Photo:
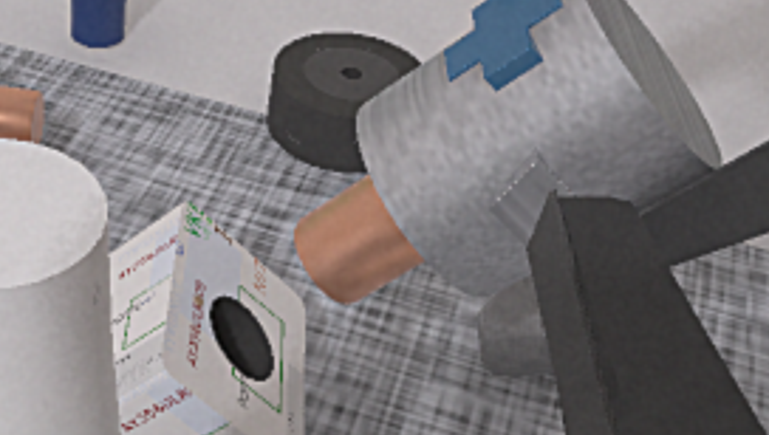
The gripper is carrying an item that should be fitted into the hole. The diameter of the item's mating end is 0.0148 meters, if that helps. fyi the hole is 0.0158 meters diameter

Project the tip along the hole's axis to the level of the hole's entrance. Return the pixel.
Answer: [204, 337]
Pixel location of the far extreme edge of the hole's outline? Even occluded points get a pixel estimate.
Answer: [261, 325]
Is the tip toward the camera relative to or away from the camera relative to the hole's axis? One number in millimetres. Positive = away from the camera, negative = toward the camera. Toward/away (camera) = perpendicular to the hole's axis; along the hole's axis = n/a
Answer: -10
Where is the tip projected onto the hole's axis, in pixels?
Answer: [360, 266]
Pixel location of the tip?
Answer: [325, 262]
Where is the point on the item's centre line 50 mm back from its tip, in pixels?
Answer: [624, 76]
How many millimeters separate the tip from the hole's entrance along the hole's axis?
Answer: 25 mm
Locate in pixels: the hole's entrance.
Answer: [242, 338]
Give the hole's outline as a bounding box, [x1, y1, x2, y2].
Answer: [209, 295, 274, 381]
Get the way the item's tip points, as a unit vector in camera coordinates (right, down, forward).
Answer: [-0.70, 0.51, 0.50]
